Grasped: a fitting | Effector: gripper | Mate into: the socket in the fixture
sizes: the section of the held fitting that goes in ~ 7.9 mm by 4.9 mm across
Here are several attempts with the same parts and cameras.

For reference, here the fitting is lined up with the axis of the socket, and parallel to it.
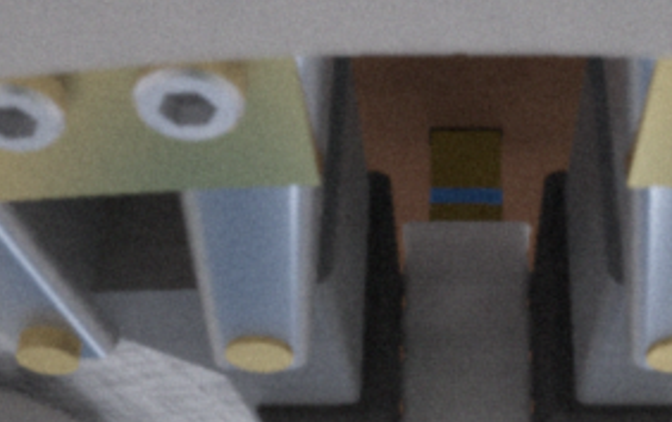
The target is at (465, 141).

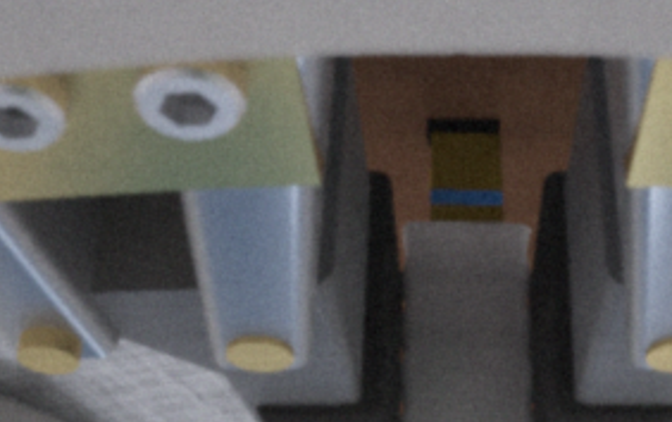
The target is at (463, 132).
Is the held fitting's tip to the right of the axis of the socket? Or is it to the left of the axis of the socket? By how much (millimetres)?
0 mm
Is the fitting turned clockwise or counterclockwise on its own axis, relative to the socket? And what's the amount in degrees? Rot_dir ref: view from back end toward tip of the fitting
2.5° clockwise
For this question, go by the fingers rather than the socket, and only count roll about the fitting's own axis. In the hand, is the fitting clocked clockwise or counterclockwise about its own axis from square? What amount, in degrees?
2.5° clockwise
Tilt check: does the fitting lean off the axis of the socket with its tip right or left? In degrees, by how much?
0.0°
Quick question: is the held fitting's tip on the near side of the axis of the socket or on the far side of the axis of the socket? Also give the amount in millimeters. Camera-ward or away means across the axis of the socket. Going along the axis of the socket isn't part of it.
1 mm to the far side
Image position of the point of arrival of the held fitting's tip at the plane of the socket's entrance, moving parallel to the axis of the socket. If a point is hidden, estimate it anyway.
(465, 139)

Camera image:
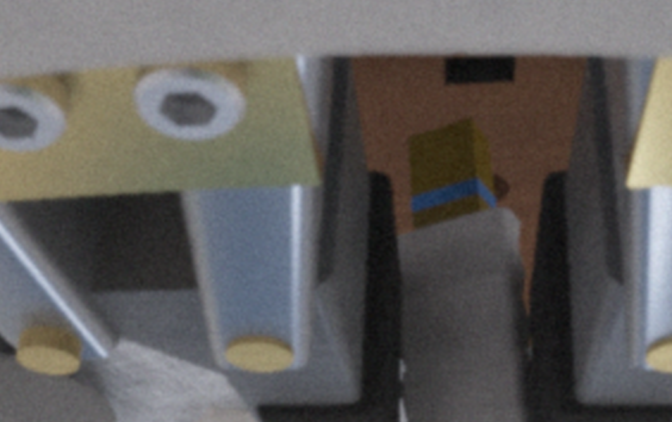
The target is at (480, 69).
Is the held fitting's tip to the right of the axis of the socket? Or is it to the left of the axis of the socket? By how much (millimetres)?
4 mm left
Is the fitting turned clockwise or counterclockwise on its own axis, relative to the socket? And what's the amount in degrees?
24.7° counterclockwise
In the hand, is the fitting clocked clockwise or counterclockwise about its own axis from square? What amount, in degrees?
24.6° counterclockwise
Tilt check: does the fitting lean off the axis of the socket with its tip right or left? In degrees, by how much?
0.0°
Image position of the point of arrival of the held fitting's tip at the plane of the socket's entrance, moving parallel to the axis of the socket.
(443, 72)

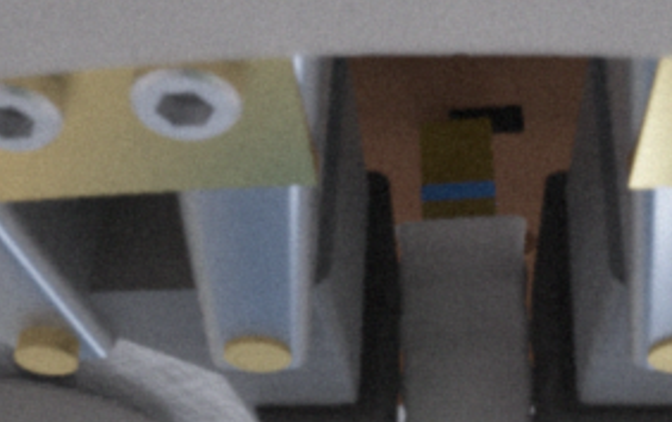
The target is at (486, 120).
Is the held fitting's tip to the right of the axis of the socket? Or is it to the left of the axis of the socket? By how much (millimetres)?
3 mm left
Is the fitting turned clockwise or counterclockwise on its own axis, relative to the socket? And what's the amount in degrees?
1.9° clockwise
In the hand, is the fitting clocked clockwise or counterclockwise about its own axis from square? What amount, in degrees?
3.7° counterclockwise
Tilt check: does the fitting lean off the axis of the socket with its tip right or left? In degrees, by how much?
1.6° left
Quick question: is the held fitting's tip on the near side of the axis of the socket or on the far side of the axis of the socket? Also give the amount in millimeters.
0 mm
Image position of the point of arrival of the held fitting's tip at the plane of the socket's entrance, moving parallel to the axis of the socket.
(456, 123)

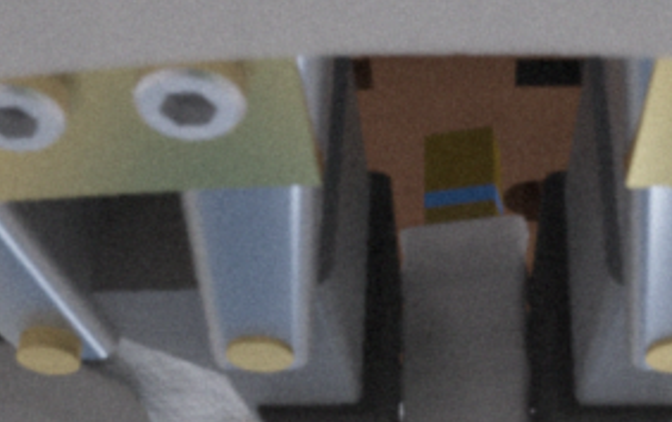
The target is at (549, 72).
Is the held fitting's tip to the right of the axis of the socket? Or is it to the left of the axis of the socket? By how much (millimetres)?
11 mm left
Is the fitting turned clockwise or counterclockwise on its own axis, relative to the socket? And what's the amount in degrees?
12.3° counterclockwise
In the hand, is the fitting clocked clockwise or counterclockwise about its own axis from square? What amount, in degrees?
12.3° counterclockwise
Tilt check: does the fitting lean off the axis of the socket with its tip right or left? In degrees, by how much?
0.0°
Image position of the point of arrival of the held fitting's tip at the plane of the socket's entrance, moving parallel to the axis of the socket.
(461, 74)
